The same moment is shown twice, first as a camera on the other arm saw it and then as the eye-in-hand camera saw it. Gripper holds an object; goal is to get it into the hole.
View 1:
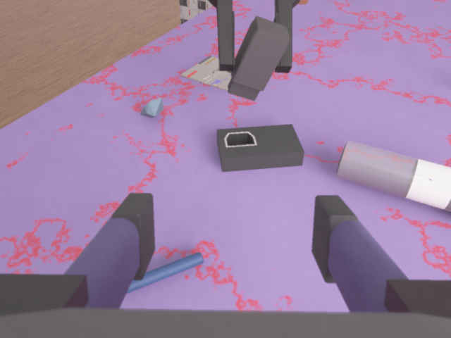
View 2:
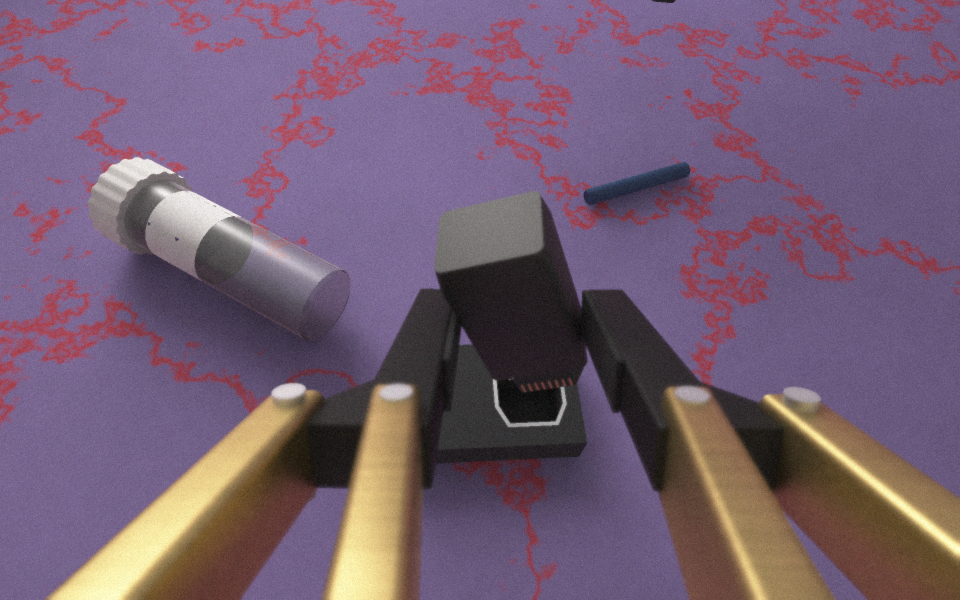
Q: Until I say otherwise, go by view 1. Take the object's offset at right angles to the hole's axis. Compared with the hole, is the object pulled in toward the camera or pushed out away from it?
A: Pushed out
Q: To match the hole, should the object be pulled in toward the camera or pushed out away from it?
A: Pulled in
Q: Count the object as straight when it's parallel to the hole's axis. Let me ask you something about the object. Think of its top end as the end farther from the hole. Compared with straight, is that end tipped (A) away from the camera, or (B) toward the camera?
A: B
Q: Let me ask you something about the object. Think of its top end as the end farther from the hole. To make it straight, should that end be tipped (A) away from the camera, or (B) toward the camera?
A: A
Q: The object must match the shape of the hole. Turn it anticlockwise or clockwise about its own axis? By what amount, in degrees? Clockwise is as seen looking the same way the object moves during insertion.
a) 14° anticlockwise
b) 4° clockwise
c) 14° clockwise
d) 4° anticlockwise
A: d
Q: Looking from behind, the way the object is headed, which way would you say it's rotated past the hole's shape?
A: Clockwise.
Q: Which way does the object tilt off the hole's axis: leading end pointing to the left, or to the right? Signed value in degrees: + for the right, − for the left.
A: -22
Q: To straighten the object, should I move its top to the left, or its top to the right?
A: Top to the left
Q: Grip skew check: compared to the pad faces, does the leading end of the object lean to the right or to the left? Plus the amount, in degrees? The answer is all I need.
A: Left, 18°
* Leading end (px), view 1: [240, 91]
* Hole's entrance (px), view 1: [239, 139]
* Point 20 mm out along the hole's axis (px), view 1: [240, 117]
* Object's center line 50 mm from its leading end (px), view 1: [272, 29]
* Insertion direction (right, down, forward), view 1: [0.00, 0.76, 0.65]
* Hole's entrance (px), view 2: [530, 400]
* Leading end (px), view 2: [547, 365]
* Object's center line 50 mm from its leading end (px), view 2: [489, 234]
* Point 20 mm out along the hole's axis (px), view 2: [538, 372]
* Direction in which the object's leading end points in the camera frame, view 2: [0.32, 0.60, 0.73]
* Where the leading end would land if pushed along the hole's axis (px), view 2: [530, 419]
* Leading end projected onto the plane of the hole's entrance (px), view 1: [239, 134]
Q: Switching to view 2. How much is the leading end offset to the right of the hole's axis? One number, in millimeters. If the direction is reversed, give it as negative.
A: 1.8
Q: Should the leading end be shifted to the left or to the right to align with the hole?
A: Left
